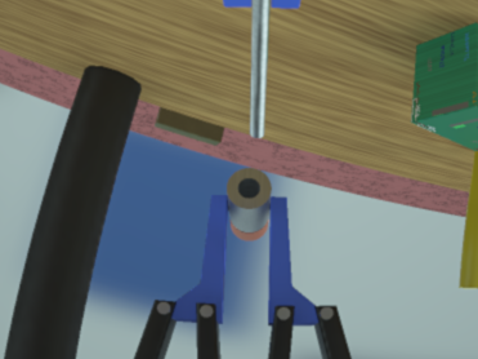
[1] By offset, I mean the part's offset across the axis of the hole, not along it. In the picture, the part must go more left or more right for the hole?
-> More left
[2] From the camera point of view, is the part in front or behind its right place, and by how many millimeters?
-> Behind, 2.8 mm
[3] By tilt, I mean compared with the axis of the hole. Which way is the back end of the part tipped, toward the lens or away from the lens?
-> Away from the lens
